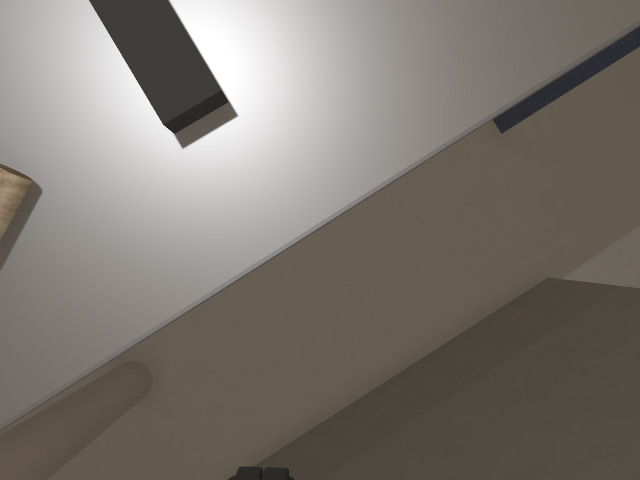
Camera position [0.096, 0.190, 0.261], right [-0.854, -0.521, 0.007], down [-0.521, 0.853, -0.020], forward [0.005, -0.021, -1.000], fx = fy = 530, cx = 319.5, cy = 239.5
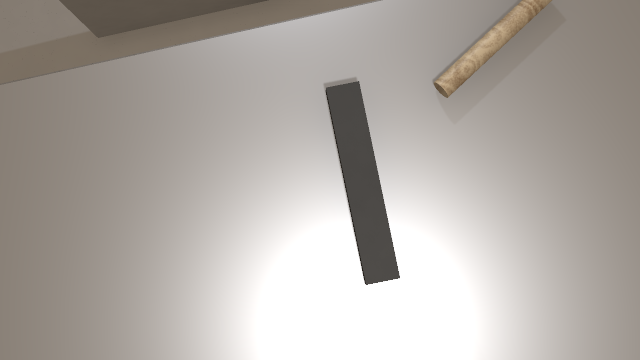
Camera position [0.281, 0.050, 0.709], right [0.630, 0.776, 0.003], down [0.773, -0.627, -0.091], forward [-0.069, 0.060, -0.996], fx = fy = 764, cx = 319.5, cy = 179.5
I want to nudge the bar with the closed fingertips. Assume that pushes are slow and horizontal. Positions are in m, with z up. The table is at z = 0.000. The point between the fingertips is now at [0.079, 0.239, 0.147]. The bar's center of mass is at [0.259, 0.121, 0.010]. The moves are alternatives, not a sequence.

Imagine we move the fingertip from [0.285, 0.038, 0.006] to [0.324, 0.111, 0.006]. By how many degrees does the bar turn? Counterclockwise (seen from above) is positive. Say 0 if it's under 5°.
24

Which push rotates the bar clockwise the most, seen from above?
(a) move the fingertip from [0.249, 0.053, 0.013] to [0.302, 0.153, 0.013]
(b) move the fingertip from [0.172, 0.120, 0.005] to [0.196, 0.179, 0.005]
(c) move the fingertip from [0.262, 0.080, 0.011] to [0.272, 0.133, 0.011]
(b)

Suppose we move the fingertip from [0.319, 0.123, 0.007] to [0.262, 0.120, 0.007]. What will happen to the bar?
It slides, and turns clockwise by about 15° (seen from above).

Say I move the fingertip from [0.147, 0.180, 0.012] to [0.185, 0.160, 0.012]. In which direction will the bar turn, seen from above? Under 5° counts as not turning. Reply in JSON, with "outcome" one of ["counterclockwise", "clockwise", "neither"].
{"outcome": "neither"}

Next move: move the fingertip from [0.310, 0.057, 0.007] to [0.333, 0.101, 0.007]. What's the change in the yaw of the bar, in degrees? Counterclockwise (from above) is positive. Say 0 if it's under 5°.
20

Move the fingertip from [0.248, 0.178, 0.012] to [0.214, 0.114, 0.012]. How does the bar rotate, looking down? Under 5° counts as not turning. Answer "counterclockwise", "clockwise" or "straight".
counterclockwise

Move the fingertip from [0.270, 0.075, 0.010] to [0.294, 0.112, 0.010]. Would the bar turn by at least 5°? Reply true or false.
true
